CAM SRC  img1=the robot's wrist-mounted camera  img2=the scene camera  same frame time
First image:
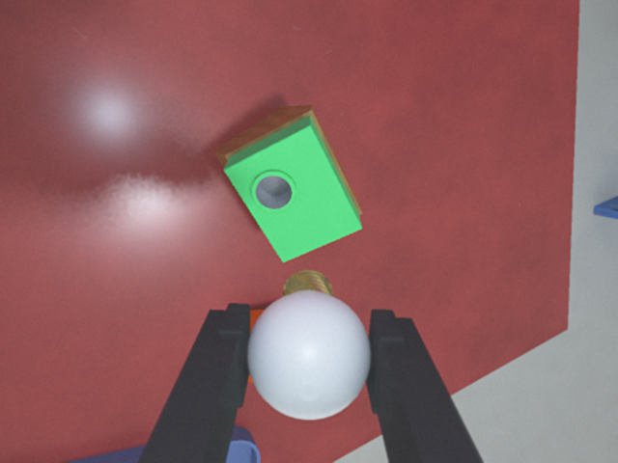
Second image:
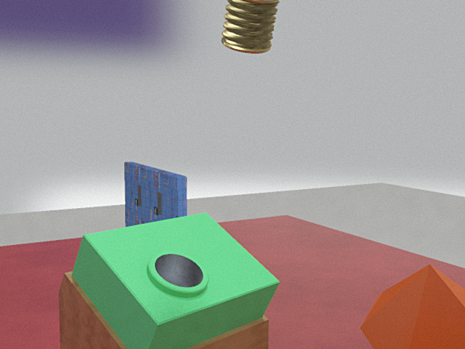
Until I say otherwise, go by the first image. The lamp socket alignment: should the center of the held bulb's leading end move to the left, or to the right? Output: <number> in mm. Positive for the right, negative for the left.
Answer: -16.7
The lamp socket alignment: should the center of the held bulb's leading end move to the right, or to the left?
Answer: left
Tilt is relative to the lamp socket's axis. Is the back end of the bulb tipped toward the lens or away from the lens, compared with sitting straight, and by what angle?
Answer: Toward the lens, 12°
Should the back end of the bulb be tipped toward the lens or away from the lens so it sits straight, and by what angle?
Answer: Away from the lens, 12°
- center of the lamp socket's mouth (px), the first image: (273, 192)
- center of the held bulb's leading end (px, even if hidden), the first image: (308, 291)
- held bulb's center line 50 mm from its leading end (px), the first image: (309, 388)
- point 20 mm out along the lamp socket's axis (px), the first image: (271, 210)
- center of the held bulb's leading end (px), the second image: (245, 45)
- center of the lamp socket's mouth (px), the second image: (179, 270)
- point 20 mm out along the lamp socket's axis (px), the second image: (196, 226)
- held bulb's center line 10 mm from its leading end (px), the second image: (250, 15)
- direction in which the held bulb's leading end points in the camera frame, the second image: [-0.14, 0.85, 0.50]
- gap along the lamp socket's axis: 81.4 mm
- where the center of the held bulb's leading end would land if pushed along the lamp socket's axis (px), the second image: (172, 241)
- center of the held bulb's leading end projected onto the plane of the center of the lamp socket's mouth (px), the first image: (306, 193)
